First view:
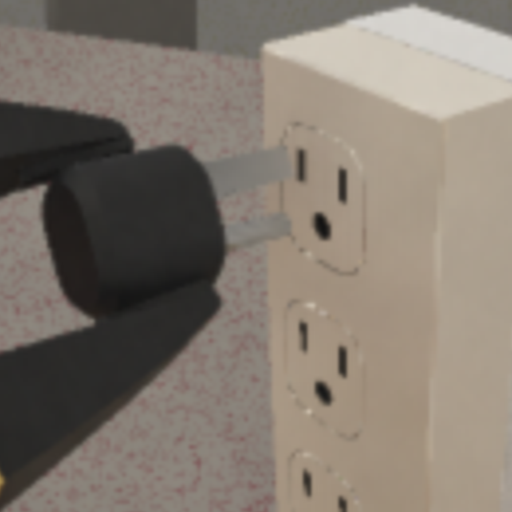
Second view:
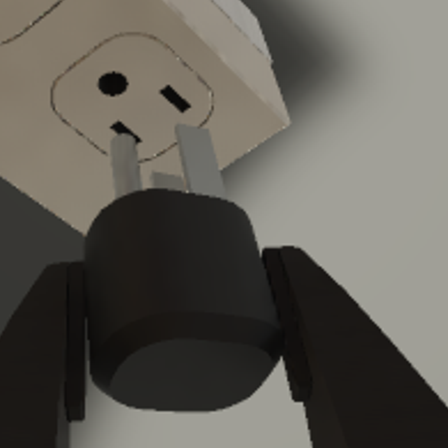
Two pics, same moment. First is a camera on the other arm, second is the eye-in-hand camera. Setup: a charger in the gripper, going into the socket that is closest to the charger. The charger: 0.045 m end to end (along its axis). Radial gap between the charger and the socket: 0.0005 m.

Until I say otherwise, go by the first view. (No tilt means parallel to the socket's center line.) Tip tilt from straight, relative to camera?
2° away from the camera.

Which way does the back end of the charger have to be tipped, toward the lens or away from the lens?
Away from the lens

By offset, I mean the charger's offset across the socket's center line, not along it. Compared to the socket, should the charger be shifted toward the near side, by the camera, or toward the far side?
Toward the far side, 1.6 mm.

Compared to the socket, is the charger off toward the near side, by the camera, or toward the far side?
Toward the near side, 1.6 mm.

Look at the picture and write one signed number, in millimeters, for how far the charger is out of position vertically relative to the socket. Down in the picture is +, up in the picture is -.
-3.7 mm

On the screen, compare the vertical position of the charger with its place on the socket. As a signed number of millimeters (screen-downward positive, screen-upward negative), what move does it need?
+3.7 mm

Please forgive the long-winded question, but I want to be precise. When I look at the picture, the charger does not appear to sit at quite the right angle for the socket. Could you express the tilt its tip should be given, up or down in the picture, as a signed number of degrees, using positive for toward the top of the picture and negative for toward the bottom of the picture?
+4°

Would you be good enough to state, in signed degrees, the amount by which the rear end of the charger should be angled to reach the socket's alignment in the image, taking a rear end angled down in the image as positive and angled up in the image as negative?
+4°

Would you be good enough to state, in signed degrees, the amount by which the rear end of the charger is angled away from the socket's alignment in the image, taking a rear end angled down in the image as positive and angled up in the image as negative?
-4°

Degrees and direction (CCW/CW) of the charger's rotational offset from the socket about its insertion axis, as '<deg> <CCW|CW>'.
29 CCW

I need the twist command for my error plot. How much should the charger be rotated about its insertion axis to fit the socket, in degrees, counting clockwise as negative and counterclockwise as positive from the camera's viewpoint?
-29°

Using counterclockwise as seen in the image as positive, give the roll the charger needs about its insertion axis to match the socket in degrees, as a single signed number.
-29
